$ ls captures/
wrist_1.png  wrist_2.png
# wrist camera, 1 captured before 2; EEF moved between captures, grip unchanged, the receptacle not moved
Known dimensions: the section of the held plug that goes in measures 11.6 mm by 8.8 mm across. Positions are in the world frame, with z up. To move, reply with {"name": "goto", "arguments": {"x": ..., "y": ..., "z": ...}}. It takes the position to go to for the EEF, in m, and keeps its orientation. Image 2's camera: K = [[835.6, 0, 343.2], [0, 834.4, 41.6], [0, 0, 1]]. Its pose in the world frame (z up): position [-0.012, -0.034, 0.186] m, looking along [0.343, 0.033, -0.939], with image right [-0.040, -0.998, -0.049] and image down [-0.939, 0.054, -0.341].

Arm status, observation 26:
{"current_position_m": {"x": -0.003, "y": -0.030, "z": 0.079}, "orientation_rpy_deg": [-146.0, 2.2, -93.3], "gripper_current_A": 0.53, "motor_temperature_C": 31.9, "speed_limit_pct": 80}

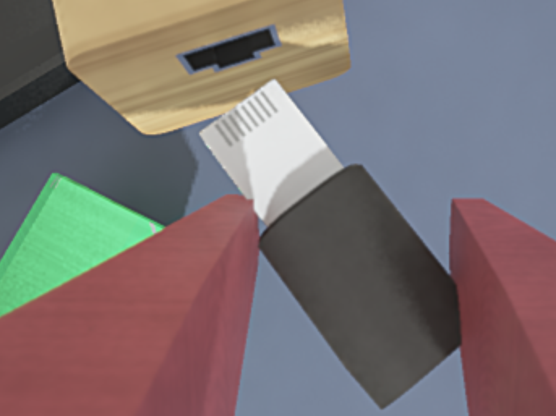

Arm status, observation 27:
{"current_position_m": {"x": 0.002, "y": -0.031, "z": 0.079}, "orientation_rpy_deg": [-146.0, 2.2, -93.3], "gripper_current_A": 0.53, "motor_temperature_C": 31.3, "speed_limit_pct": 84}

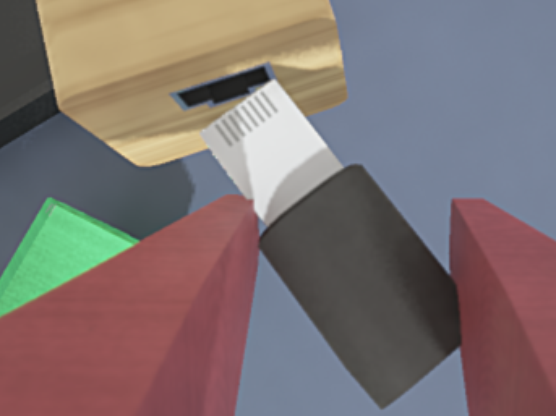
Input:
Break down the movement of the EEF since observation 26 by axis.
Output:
{"x": 0.005, "y": -0.001, "z": 0.000}
